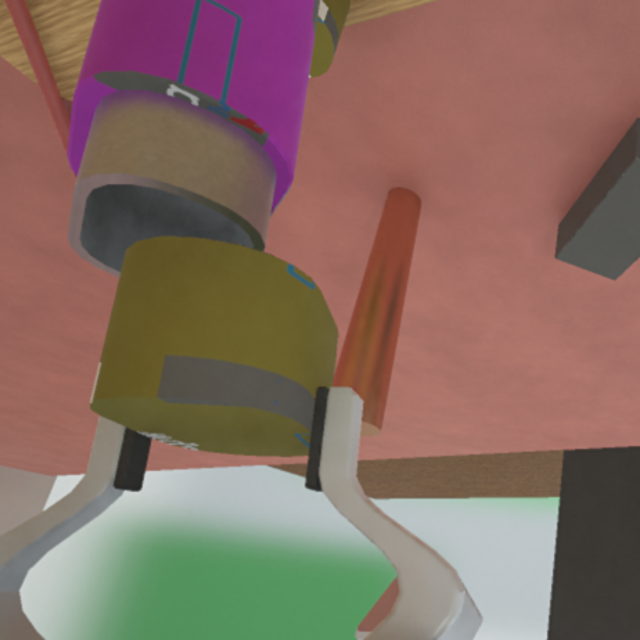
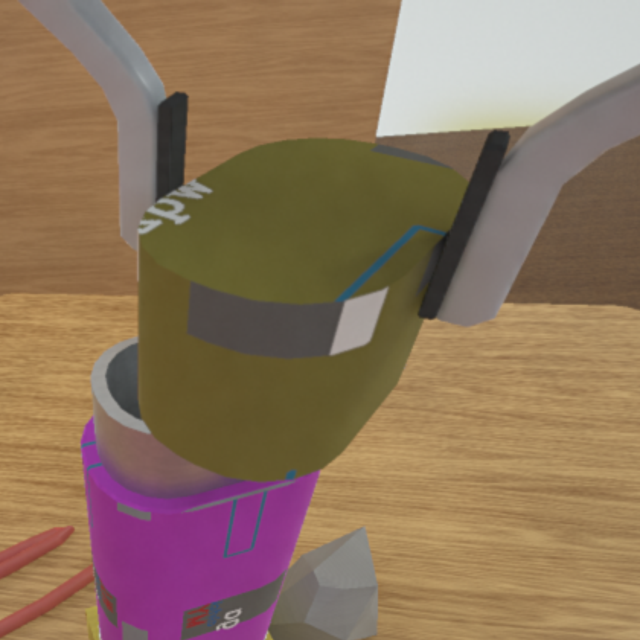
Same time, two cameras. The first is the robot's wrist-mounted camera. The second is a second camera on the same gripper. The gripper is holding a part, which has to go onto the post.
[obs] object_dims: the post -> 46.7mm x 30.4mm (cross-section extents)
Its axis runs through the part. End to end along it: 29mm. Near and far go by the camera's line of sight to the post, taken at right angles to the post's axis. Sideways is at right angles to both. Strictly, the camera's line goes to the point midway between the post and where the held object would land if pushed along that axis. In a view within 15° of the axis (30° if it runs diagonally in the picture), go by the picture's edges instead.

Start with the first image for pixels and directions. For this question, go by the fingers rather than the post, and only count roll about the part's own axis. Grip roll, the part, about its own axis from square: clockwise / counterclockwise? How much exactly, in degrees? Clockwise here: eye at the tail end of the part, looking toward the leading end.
11.4° clockwise
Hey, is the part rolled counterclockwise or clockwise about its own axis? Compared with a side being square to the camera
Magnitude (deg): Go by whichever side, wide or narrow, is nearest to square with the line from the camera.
20.5° counterclockwise
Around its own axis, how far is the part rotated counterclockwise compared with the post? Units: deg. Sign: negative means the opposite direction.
32.1
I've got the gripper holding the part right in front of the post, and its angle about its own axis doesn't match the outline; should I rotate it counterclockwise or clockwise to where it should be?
Rotate it 32.1° clockwise.
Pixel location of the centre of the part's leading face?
(247, 303)
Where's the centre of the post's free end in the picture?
(167, 246)
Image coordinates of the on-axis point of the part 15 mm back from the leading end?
(236, 368)
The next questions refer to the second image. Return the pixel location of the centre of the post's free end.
(211, 369)
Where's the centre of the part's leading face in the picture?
(273, 375)
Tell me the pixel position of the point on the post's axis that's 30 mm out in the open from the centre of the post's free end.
(227, 217)
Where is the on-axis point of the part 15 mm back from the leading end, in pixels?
(289, 296)
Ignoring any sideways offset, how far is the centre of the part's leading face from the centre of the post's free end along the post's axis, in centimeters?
0.89 cm
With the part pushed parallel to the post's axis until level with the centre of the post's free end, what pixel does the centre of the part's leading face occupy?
(265, 414)
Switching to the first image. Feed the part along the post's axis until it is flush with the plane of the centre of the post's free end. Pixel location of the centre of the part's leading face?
(253, 266)
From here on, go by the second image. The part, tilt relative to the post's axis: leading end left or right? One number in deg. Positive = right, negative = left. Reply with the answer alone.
0.0
